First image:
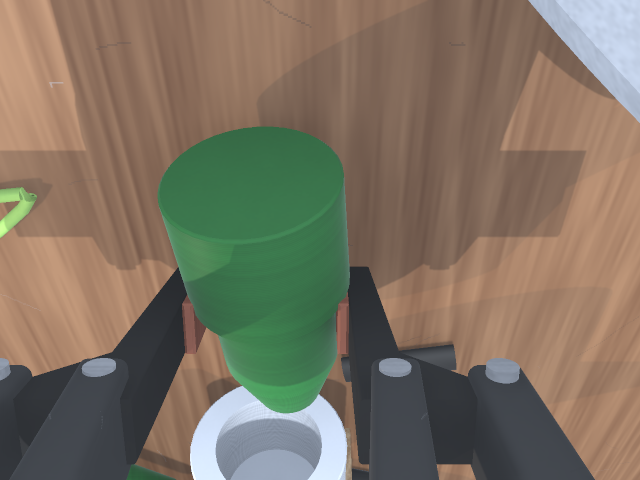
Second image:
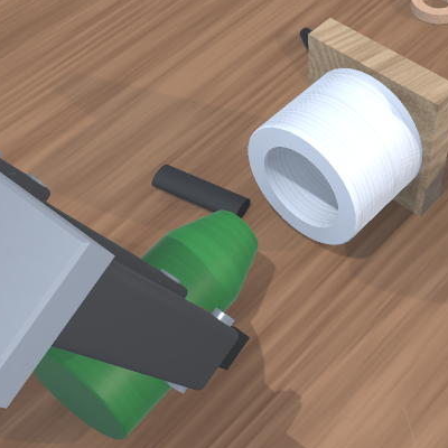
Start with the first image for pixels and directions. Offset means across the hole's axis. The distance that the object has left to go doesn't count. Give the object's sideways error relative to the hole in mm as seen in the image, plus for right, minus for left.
+6 mm
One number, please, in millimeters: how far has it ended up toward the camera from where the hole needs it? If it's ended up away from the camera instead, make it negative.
-3 mm
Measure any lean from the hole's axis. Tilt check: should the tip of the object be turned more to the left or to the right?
left
